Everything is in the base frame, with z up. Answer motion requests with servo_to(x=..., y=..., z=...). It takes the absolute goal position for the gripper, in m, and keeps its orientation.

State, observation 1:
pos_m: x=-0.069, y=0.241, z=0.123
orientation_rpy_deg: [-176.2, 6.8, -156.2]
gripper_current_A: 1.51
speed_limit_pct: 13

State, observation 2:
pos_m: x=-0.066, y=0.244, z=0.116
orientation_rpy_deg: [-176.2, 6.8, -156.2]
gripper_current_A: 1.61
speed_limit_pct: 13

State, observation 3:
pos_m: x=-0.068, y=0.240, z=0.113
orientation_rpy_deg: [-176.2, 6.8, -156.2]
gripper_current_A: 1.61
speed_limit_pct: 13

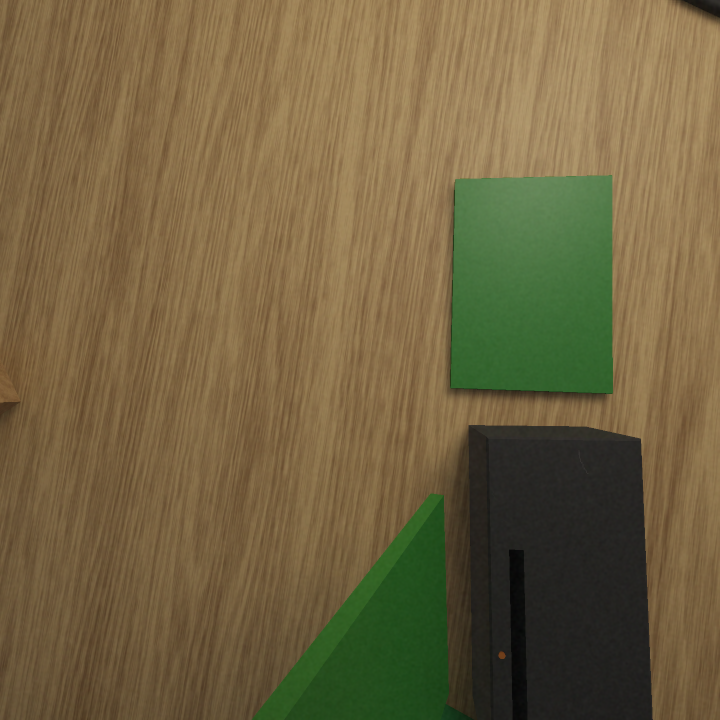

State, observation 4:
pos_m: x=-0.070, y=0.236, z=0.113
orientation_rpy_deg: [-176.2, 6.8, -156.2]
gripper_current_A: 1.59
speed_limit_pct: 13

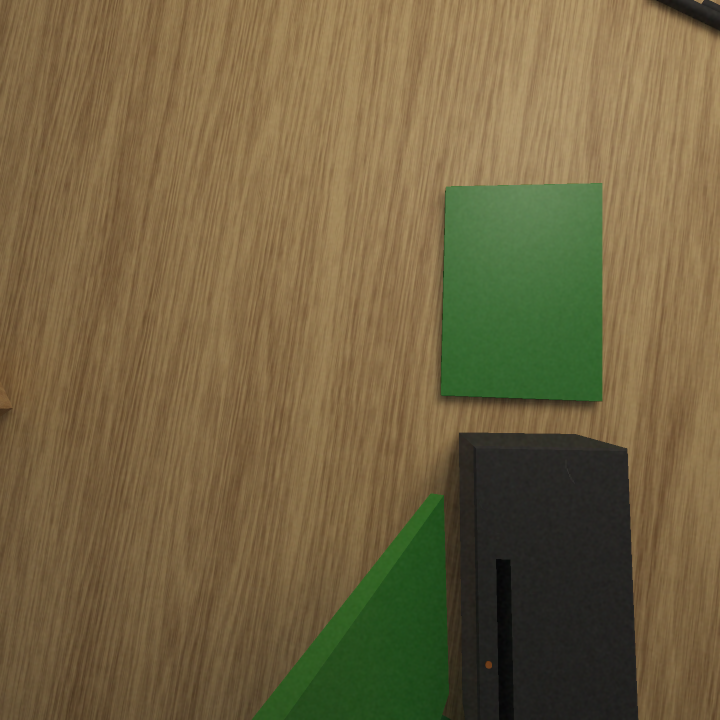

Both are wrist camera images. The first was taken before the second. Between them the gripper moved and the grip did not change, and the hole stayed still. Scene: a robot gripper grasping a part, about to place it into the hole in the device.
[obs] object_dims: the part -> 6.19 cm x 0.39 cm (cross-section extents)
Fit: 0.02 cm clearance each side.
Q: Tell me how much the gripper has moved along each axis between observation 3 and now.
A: x=-0.002, y=-0.004, z=0.000

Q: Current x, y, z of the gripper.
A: x=-0.070, y=0.236, z=0.113

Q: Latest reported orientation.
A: [-176.2, 6.8, -156.2]

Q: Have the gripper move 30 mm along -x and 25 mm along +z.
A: servo_to(x=-0.100, y=0.236, z=0.138)
